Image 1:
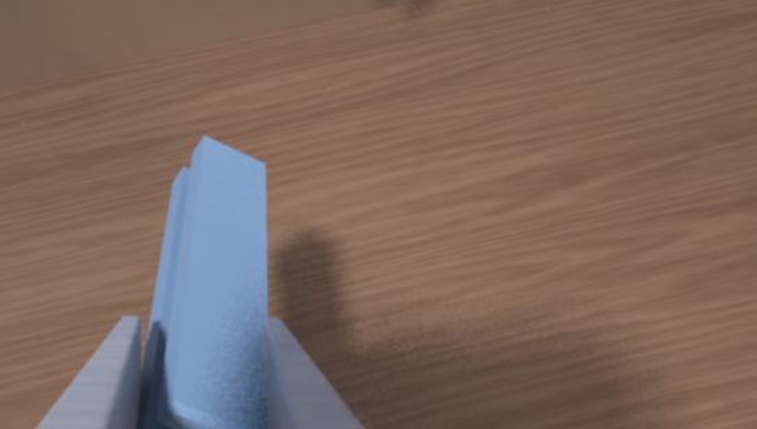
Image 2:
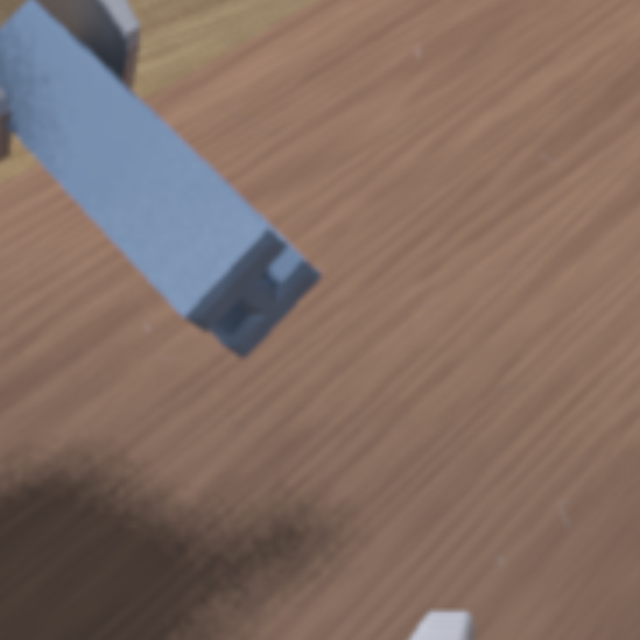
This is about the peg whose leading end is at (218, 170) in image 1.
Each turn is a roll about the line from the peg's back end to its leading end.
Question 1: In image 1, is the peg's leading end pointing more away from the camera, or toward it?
away
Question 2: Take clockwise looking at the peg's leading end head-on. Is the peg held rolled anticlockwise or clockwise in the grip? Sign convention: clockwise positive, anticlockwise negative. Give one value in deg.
-27
